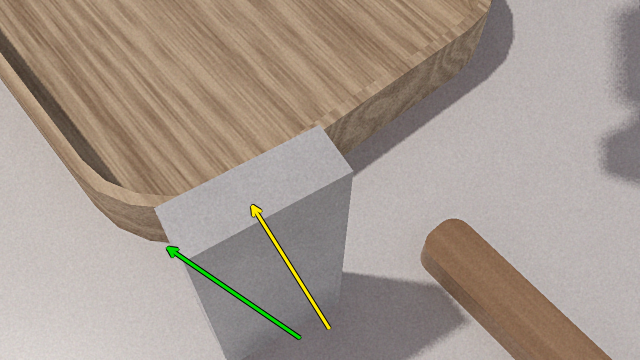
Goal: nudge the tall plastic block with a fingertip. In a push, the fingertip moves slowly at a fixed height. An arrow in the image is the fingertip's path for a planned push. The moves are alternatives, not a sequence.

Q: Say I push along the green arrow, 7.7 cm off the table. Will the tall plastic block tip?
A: Yes.

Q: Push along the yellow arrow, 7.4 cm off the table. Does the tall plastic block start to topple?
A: Yes
